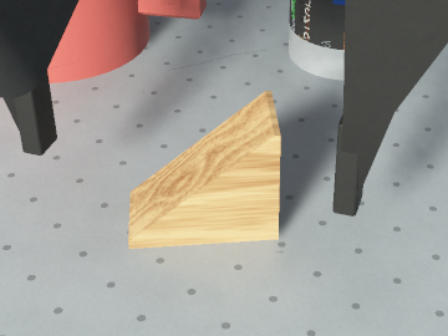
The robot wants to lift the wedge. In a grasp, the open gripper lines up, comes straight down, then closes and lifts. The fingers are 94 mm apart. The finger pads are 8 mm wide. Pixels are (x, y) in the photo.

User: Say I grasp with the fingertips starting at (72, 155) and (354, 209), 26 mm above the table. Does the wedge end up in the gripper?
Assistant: No.
